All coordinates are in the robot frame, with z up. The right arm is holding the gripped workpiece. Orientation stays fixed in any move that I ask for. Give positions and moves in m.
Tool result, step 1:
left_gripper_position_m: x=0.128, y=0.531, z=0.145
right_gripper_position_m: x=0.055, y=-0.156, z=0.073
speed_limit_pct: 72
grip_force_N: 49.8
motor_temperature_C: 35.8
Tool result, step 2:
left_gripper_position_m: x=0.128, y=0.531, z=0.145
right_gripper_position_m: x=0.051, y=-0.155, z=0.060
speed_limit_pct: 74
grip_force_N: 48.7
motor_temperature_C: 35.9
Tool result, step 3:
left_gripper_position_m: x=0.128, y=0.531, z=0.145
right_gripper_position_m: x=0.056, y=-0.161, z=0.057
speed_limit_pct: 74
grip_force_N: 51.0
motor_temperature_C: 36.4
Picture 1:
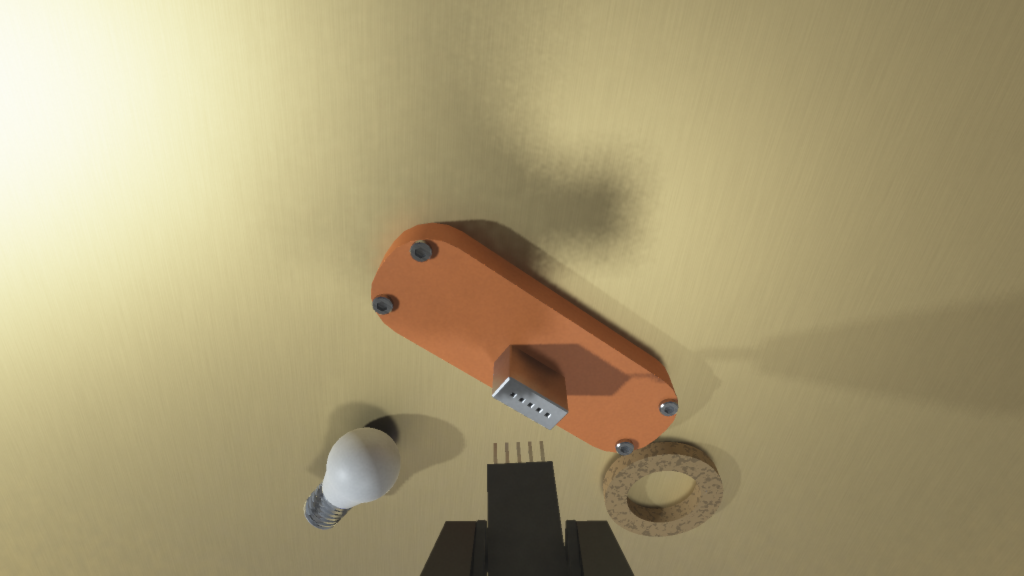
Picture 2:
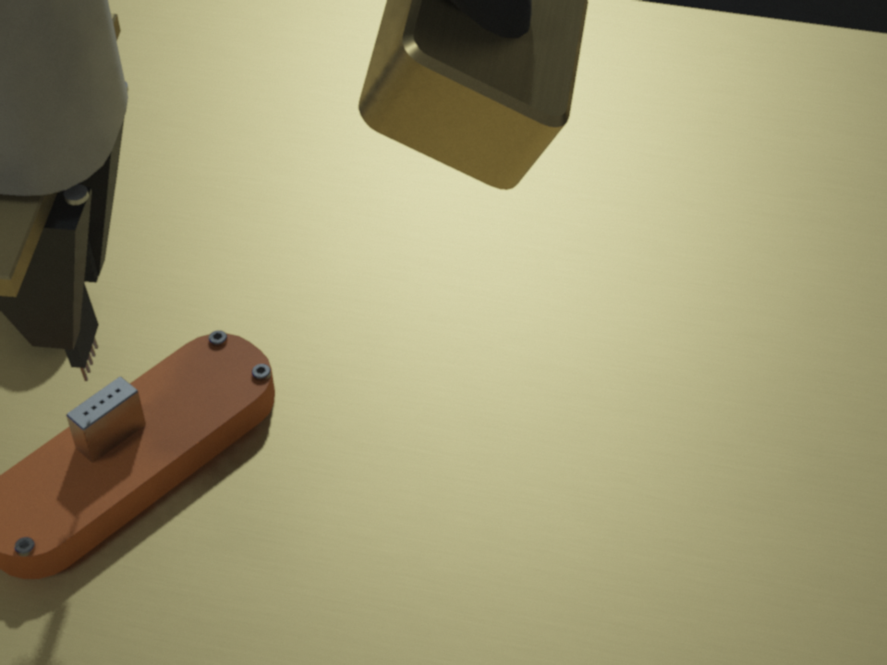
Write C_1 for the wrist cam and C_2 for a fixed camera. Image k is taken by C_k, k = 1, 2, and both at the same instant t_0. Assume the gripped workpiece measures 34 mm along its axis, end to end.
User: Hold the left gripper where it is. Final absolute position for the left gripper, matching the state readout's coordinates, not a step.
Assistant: x=0.128, y=0.531, z=0.145
